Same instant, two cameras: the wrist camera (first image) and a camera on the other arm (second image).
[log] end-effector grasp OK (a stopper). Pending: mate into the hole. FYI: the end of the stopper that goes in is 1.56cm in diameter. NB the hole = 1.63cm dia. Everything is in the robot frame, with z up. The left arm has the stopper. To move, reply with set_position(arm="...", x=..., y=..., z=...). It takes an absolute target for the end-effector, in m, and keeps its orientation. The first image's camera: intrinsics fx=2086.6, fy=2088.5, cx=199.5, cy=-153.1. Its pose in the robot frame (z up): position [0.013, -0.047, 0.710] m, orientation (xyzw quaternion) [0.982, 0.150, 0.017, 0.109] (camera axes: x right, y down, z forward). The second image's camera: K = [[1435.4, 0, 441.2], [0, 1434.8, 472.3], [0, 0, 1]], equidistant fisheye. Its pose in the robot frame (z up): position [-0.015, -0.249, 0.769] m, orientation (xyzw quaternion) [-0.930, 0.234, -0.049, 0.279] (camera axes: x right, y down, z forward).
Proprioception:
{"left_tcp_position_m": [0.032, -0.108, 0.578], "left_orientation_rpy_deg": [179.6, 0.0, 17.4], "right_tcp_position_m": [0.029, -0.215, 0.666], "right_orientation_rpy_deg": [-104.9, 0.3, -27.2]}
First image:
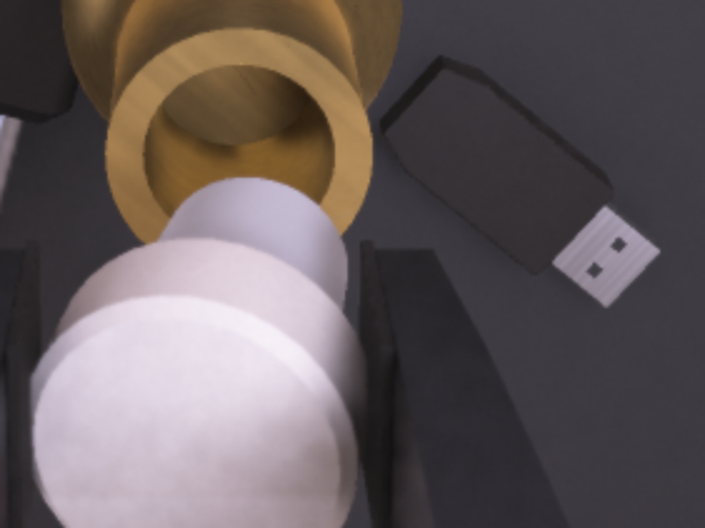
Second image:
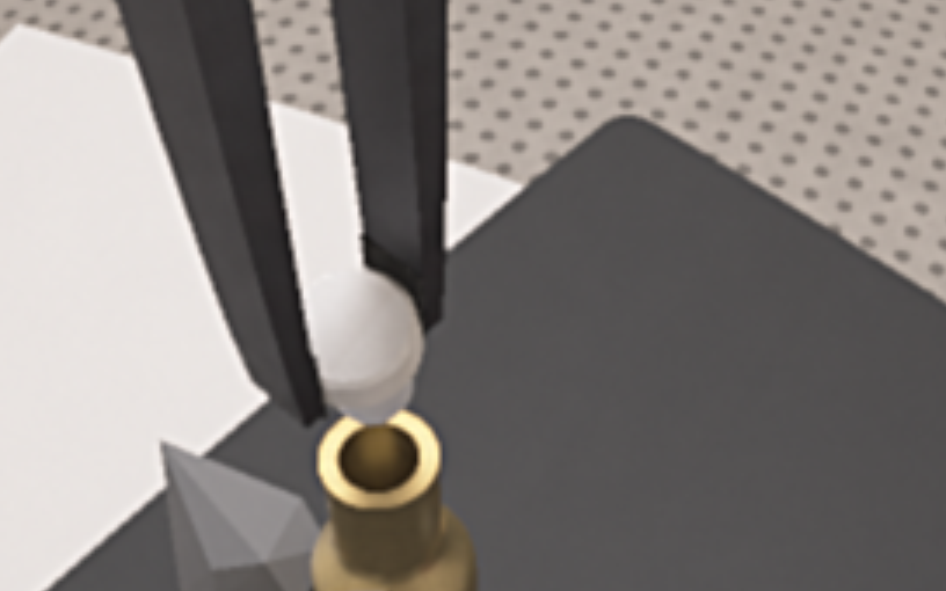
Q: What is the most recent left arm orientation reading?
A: [179.6, 0.0, 17.4]
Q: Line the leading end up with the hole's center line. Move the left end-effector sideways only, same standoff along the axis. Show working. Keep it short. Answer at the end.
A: Now at [0.032, -0.108, 0.578]
Move by [-0.001, 0.000, 0.000]
x: 0.032 - 0.001 = 0.031
y: -0.108 + 0.000 = -0.108
z: 0.578 + 0.000 = 0.578
Answer: set_position(arm="left", x=0.031, y=-0.108, z=0.578)
